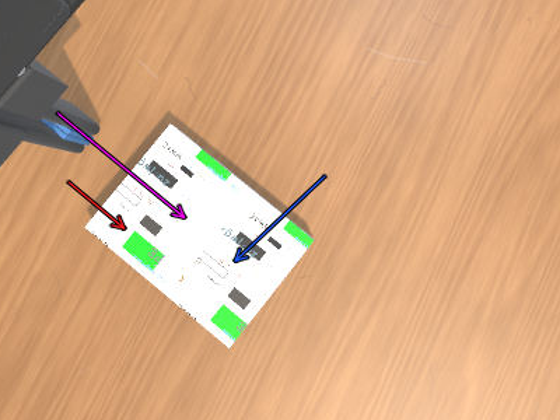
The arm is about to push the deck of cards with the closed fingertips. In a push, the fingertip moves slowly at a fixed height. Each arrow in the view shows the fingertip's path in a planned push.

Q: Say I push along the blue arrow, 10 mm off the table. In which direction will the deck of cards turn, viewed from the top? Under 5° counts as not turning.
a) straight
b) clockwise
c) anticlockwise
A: b
